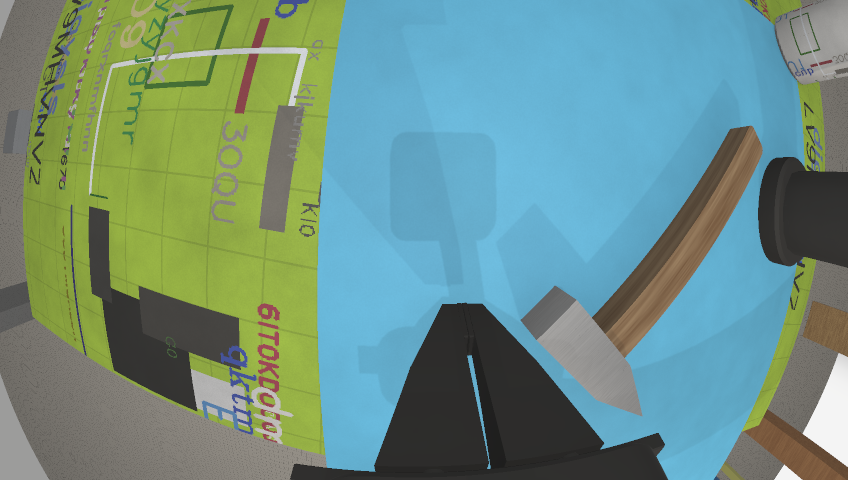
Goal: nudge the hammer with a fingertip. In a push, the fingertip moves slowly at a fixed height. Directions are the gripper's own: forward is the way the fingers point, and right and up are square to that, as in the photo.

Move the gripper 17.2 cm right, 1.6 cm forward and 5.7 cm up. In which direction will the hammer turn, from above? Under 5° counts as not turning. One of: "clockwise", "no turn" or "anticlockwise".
clockwise
